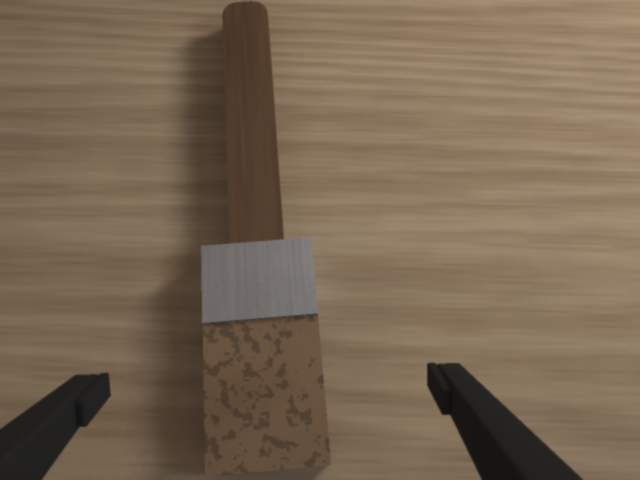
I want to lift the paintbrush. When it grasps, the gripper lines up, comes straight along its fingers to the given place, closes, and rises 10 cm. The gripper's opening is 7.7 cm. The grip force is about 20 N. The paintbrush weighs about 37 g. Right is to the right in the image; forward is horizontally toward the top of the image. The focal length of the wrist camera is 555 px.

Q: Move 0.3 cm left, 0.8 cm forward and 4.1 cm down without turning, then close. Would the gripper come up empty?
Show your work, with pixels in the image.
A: Open fingertips: (148, 370) and (390, 363)
Their height above the table: 0.6 cm
Way in: clear.
The fingers overlap it by 0.8 cm from their tips.
Width at the pads: 3.6 cm
Once gripped, the pads press on it about 5° from head-on.
Weight: about 37 g
Center of mass: (257, 241)
The pads can hold that.
Answer: No

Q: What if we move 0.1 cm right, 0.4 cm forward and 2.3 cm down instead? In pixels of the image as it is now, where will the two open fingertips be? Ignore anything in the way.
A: (144, 377) and (414, 369)

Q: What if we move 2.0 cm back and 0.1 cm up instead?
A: (98, 471) and (432, 459)

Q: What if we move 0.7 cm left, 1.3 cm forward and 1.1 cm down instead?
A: (104, 337) and (388, 328)

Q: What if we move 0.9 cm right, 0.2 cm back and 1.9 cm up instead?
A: (119, 385) and (484, 373)

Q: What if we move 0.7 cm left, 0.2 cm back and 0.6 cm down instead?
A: (89, 393) and (395, 383)

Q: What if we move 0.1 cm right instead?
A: (116, 383) and (431, 373)
